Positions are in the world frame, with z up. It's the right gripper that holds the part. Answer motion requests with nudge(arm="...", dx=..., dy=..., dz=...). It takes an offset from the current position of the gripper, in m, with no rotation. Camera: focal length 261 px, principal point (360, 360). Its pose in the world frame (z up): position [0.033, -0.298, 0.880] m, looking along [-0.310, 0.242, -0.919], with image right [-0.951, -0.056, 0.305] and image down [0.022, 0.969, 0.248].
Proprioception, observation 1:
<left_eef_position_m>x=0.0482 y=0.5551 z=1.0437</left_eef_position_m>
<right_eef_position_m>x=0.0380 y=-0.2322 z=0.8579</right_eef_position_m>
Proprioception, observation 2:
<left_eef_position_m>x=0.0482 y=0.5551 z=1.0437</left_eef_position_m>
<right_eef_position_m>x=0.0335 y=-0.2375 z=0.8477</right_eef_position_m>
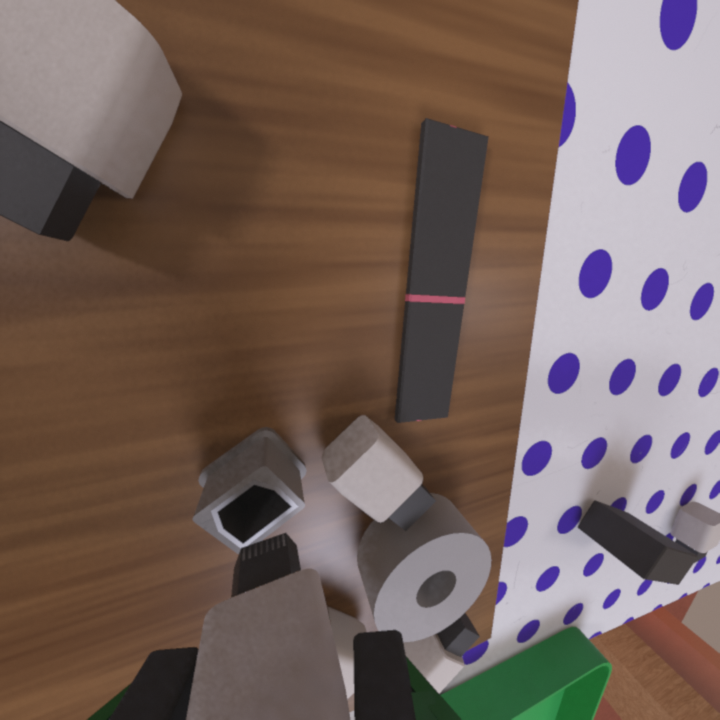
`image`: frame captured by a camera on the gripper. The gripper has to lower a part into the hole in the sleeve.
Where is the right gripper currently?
x=0.0335 y=-0.2375 z=0.8477
